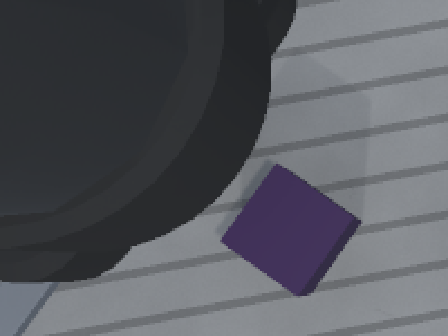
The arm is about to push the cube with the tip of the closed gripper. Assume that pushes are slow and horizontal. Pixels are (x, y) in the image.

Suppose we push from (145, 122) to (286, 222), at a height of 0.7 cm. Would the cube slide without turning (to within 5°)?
Yes
